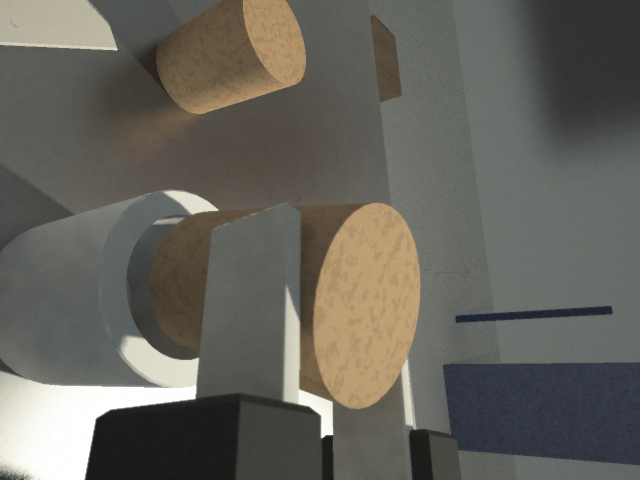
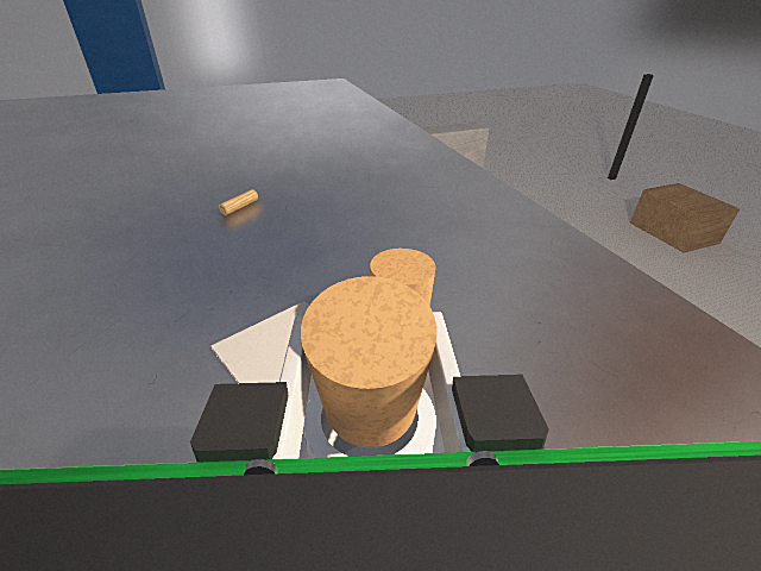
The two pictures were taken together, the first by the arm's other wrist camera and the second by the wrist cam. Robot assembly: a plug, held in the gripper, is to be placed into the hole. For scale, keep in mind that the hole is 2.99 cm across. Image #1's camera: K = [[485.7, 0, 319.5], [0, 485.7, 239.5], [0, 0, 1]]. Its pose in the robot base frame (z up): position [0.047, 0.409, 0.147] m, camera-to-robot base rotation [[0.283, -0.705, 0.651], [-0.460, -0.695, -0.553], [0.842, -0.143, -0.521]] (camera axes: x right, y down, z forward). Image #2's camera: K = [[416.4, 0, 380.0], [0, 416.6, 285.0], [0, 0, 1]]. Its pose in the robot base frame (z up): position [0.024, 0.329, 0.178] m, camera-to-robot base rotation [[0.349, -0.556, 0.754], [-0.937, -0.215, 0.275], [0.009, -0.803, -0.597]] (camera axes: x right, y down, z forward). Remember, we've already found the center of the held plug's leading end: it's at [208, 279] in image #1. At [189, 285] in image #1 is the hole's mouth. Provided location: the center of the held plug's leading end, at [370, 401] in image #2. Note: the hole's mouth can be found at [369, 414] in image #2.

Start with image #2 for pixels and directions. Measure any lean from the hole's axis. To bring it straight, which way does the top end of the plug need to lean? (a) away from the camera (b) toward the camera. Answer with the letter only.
a
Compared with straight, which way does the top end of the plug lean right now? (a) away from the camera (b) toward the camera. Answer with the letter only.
b
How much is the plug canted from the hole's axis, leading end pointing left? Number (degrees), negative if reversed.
-1
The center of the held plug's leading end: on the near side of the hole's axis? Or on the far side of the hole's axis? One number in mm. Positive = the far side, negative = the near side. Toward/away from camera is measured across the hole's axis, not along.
1.0
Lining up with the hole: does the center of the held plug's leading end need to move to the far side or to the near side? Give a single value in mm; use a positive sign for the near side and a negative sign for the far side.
1.0
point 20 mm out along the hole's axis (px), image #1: [264, 275]
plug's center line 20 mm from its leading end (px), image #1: [283, 290]
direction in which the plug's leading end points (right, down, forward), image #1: [-0.80, -0.05, 0.60]
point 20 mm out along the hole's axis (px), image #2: [369, 370]
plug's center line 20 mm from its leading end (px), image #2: [370, 368]
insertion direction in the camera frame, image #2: [-0.01, 0.80, 0.60]
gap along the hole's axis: 5.1 mm
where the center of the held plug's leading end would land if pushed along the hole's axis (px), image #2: [370, 412]
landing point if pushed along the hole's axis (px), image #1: [191, 281]
